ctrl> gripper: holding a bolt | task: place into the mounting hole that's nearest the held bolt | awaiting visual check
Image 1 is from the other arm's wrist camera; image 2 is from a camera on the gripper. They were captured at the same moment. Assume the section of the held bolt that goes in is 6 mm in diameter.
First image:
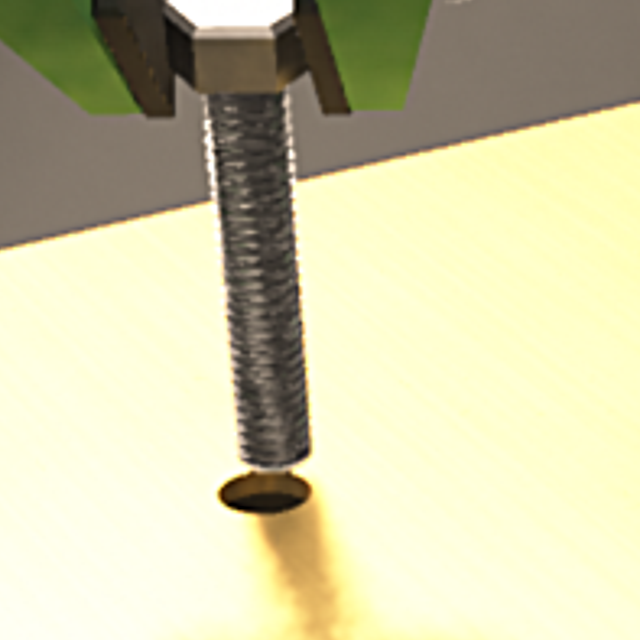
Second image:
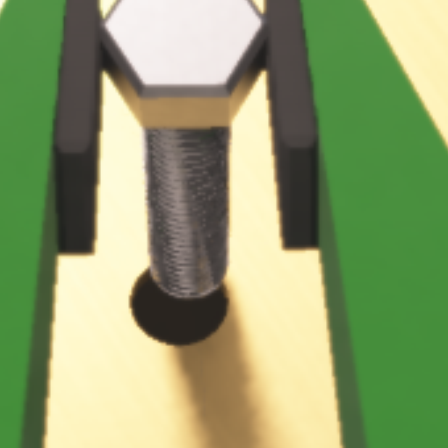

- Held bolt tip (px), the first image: (275, 454)
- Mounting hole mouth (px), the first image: (264, 491)
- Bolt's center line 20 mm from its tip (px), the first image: (255, 212)
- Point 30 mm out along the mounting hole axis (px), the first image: (235, 108)
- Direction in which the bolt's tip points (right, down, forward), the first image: [0.02, 0.80, 0.61]
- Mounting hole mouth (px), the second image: (179, 300)
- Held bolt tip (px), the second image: (189, 262)
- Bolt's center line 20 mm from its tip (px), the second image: (186, 140)
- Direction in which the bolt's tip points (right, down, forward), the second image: [0.00, 0.49, 0.87]
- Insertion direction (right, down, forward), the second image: [0.00, 0.55, 0.84]
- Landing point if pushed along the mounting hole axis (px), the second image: (189, 275)
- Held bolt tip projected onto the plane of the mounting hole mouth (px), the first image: (276, 478)
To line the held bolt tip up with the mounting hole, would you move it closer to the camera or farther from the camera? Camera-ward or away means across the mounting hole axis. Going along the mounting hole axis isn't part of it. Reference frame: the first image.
Closer
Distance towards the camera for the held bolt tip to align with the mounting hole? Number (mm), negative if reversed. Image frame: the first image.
1.9
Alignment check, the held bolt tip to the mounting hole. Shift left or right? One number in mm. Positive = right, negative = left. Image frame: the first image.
-1.0
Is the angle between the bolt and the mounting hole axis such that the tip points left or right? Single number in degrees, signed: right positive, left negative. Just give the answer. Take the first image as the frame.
0
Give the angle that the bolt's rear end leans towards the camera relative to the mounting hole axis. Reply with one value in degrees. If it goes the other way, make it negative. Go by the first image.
4
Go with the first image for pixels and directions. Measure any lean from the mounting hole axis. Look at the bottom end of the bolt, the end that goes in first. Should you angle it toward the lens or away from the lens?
toward
